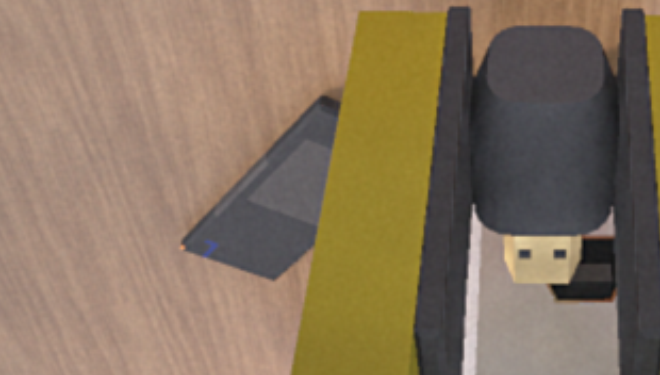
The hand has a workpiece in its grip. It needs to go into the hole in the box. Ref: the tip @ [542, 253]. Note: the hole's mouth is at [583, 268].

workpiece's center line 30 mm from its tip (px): [545, 66]

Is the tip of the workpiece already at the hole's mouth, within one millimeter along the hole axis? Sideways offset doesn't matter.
no
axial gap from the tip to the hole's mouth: 6.5 mm
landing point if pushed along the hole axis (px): [541, 286]
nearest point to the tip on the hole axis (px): [585, 236]

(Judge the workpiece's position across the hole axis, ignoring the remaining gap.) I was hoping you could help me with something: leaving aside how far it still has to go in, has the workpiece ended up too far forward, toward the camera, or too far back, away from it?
forward

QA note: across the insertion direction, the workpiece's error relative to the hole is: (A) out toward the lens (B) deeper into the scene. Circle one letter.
A
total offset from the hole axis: 5.1 mm
